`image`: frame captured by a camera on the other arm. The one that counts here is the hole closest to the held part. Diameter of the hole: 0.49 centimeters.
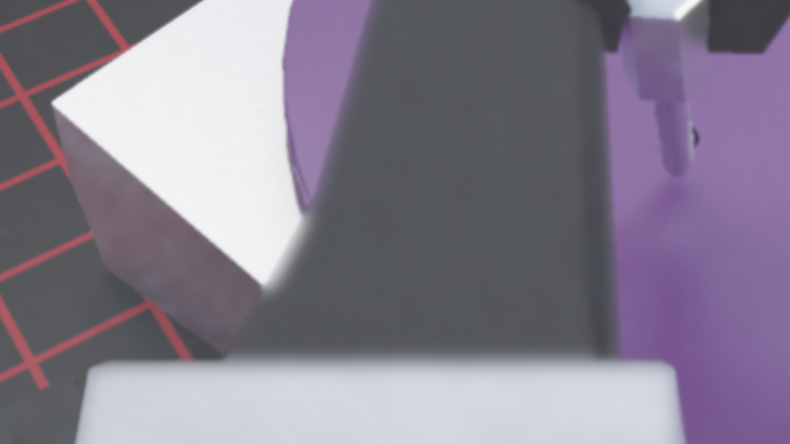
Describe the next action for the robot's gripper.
Swing the held part's back end 12° right and 2° to the near side, pivoting on its tip. Move the held part 7 mm to the far side. Then guide it straight in.
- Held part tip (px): (677, 168)
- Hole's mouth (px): (681, 137)
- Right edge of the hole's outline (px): (699, 141)
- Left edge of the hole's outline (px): (663, 133)
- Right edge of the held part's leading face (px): (688, 169)
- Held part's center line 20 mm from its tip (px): (667, 64)
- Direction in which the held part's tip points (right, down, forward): [0.03, 0.68, 0.73]
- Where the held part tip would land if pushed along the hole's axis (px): (675, 179)
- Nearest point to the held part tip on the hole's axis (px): (683, 126)
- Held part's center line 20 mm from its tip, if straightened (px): (699, 74)
